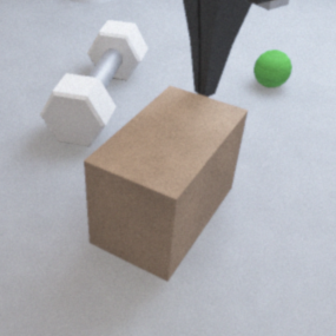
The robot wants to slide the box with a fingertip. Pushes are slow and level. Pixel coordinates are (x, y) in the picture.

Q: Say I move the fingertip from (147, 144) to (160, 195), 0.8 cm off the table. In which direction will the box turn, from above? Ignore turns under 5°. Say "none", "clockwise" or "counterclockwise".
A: clockwise
